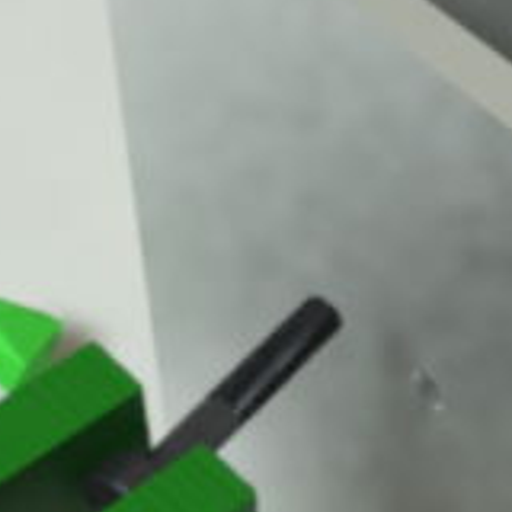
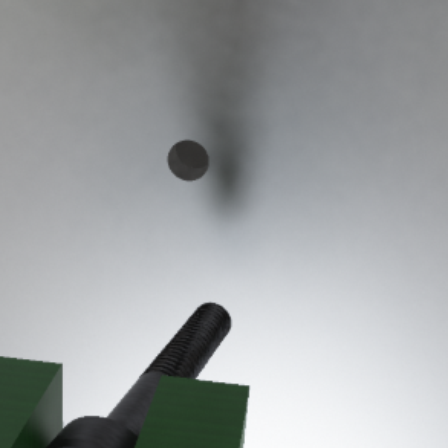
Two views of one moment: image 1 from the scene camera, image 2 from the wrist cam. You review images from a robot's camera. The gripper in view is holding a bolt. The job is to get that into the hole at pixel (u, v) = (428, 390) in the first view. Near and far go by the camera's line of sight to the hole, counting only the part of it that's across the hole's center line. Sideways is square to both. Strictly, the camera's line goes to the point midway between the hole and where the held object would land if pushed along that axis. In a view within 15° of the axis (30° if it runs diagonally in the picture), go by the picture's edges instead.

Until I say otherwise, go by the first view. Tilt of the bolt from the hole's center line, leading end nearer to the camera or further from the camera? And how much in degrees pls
9° further

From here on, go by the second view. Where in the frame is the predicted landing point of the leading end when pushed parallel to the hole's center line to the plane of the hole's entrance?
(222, 287)

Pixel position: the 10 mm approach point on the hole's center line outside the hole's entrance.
(176, 179)

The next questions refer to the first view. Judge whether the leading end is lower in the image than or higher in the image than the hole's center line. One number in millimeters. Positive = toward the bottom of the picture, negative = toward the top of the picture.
-16.1

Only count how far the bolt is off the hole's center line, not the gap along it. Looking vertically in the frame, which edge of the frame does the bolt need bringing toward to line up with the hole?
The bottom edge

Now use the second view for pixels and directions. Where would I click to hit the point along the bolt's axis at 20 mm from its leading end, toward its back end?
(159, 390)

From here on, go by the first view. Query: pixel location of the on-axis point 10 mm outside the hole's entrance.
(372, 430)

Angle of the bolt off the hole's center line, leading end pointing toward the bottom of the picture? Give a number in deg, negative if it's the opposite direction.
-9

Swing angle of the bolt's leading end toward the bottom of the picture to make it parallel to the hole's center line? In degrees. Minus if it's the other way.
9

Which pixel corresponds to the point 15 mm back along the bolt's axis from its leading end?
(251, 385)

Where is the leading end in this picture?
(325, 312)

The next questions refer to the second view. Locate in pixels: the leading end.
(213, 319)

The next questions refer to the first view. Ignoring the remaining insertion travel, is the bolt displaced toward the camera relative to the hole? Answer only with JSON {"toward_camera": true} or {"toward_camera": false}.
{"toward_camera": true}

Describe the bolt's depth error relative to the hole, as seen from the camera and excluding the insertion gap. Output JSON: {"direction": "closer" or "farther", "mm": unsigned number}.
{"direction": "closer", "mm": 13.5}

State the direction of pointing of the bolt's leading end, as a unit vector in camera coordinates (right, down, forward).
[0.54, -0.58, 0.61]

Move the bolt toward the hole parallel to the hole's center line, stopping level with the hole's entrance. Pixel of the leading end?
(393, 266)

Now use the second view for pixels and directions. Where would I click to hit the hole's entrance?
(188, 160)

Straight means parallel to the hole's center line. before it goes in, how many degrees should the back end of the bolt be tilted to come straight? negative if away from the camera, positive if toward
+6°

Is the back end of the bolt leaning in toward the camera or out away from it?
away
